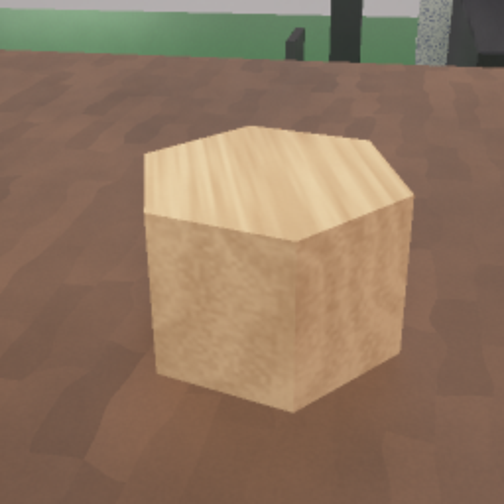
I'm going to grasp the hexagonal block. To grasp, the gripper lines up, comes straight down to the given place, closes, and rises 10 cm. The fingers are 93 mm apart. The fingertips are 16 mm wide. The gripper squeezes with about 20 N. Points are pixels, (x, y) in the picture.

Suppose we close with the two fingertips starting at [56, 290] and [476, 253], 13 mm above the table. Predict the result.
It's held firmly, and lifts cleanly.
